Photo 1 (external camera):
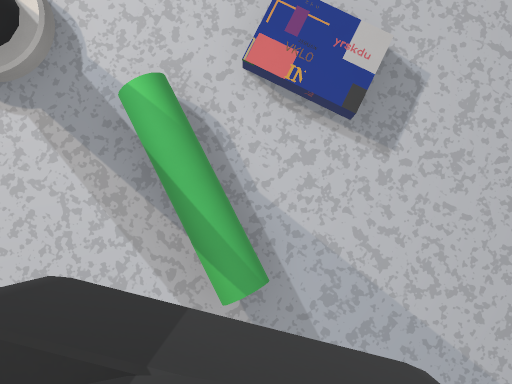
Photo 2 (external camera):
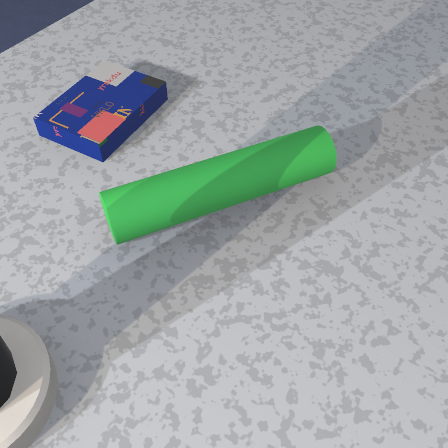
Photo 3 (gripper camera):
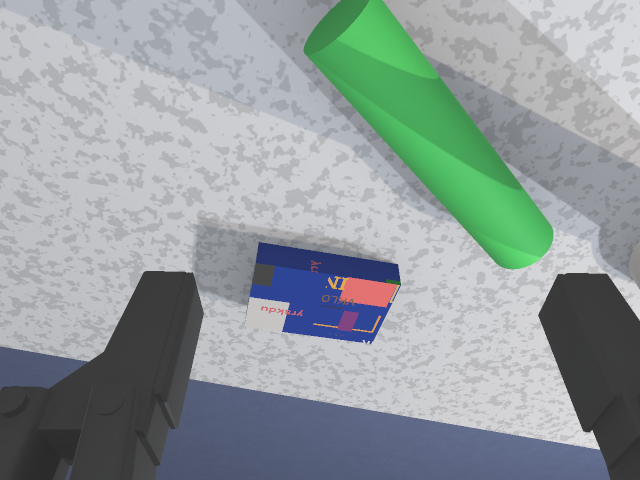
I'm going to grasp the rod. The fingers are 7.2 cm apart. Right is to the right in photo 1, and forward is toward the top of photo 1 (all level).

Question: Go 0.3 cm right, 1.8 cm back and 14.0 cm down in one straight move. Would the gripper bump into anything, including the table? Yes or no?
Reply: No
